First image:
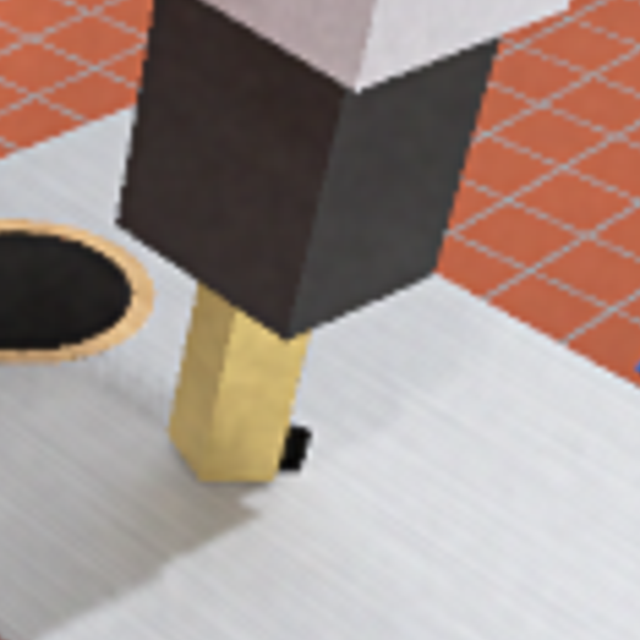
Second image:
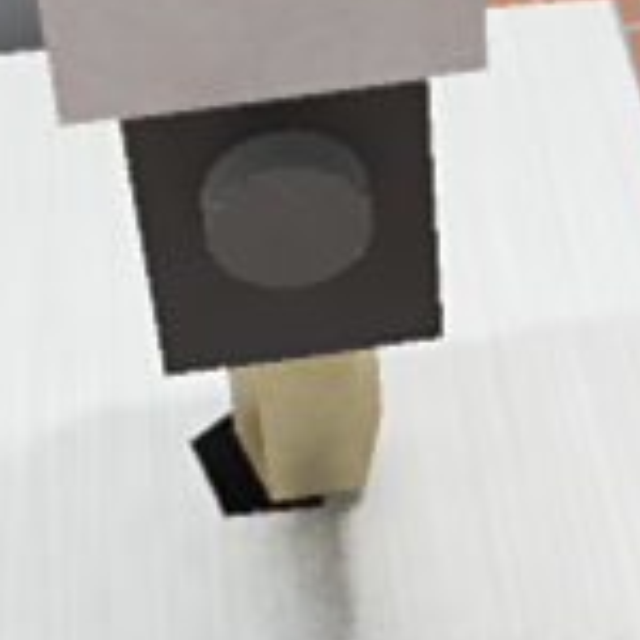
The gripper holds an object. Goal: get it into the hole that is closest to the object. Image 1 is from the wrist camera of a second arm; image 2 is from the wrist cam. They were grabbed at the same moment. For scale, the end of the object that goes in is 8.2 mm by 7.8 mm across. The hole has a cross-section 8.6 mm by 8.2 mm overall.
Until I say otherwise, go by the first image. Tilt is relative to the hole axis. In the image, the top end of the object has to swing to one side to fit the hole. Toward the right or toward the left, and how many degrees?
Toward the left, 4°
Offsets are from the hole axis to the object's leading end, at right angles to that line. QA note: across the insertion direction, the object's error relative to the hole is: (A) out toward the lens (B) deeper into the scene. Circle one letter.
A
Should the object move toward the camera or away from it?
away
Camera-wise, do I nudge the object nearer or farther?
farther
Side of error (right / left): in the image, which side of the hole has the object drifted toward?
Left
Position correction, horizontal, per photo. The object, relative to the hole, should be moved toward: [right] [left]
Right
